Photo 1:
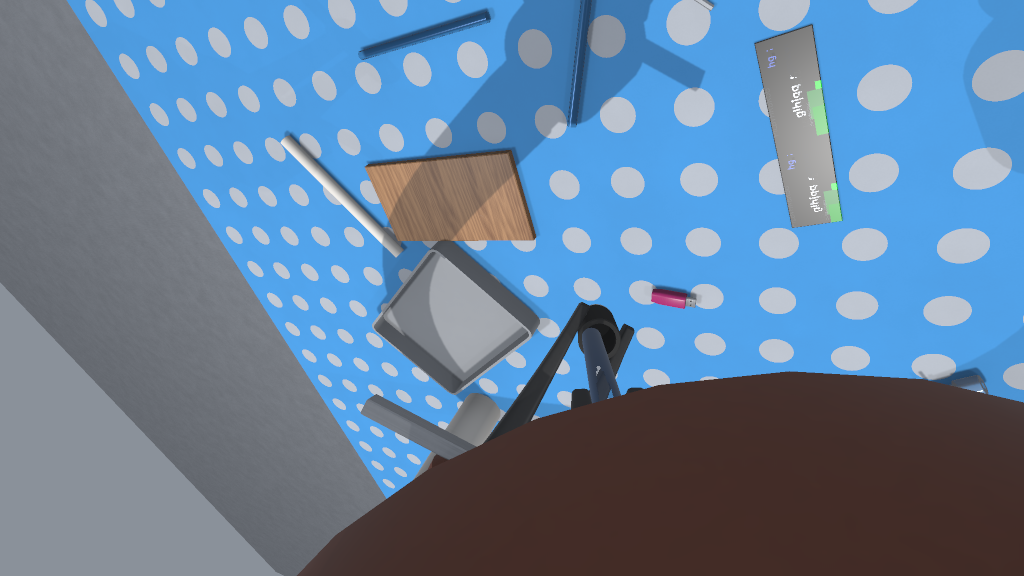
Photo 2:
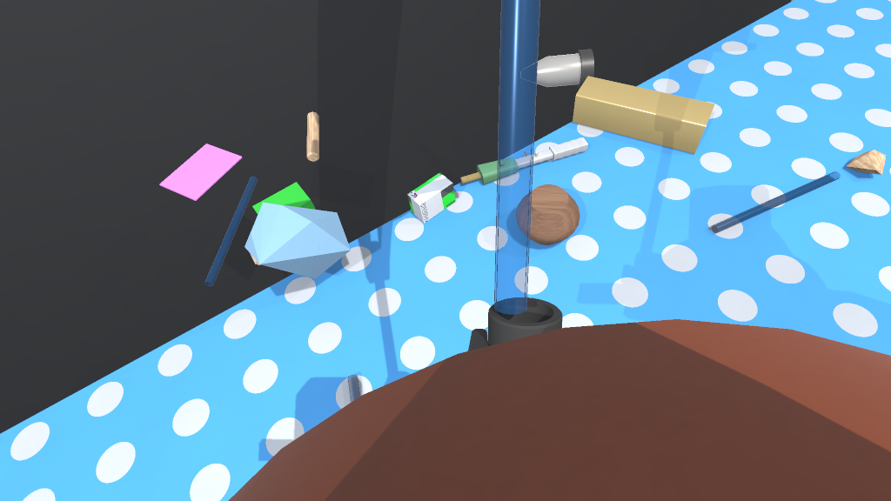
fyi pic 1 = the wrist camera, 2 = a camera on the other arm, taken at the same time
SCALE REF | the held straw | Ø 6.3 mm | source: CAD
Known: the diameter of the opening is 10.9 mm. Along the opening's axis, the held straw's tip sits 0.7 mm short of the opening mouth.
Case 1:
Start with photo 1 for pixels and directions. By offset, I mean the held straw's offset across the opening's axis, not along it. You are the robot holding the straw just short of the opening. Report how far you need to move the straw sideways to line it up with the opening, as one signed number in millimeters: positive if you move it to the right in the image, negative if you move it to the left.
+2.7 mm
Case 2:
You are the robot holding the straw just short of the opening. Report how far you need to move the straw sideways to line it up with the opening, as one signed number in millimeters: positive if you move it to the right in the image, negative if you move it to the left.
+2.7 mm
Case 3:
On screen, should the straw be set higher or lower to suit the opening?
lower
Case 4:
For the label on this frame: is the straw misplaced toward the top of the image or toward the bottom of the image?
Top
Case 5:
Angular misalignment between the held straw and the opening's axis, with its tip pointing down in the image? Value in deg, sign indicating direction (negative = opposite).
1
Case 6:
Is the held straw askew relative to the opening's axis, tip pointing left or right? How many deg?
1 degree left
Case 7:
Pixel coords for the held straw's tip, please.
(591, 337)
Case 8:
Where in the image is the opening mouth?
(599, 339)
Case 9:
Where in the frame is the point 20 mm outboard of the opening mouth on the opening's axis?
(602, 354)
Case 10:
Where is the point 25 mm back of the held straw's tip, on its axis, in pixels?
(595, 354)
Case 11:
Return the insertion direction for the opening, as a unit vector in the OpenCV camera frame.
[0.10, -0.11, 0.99]
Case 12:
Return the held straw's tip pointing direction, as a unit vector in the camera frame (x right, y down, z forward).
[0.08, -0.10, 0.99]
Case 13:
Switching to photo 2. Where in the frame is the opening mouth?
(525, 310)
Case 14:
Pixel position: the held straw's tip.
(510, 307)
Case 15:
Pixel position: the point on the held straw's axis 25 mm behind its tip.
(514, 177)
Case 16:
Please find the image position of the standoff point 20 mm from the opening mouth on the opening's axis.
(528, 208)
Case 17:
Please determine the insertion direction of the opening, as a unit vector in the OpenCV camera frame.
[0.01, 0.96, 0.29]
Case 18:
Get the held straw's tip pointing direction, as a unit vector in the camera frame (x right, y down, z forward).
[0.00, 0.96, 0.27]
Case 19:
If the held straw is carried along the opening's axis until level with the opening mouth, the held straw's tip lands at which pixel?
(510, 311)
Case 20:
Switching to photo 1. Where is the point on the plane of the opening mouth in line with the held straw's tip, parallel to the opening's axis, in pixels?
(591, 336)
